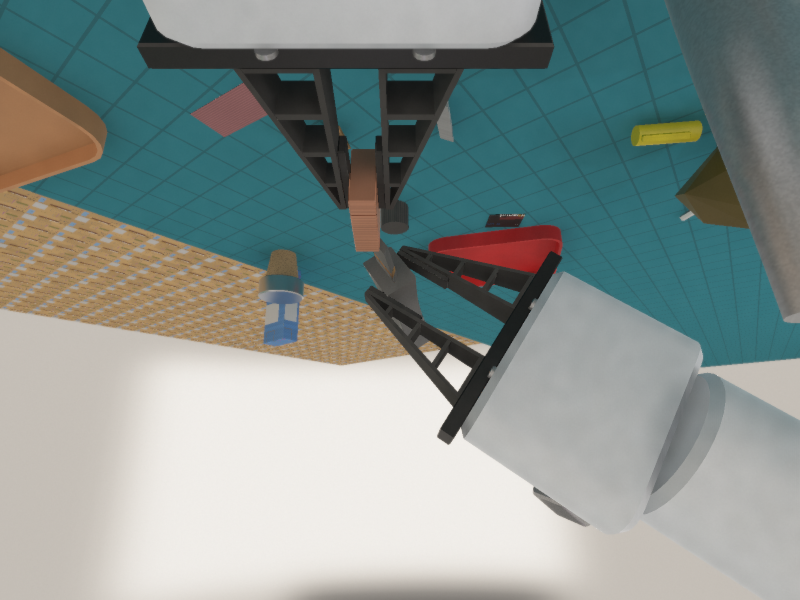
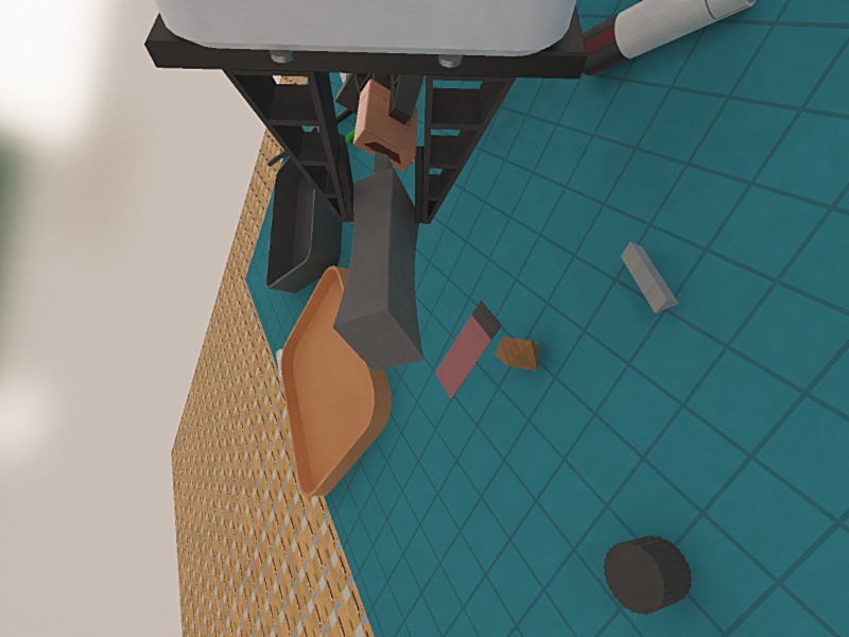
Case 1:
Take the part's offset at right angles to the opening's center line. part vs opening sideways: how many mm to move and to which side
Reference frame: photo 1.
3.1 mm, left
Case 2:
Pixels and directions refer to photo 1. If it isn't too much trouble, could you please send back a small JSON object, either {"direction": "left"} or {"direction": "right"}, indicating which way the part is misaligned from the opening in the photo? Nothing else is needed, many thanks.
{"direction": "right"}
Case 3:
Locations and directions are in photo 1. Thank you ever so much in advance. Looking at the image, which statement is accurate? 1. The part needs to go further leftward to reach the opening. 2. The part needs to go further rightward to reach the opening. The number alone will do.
1
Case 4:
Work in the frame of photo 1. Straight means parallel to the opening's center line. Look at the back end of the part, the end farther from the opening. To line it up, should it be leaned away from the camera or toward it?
Away
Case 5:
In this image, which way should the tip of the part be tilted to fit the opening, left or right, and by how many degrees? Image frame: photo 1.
Right, 10 degrees
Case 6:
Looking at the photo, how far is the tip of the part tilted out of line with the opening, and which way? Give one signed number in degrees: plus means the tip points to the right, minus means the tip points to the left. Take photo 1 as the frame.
-10°
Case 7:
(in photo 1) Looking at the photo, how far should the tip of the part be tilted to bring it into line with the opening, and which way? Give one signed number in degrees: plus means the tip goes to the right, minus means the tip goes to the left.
10°
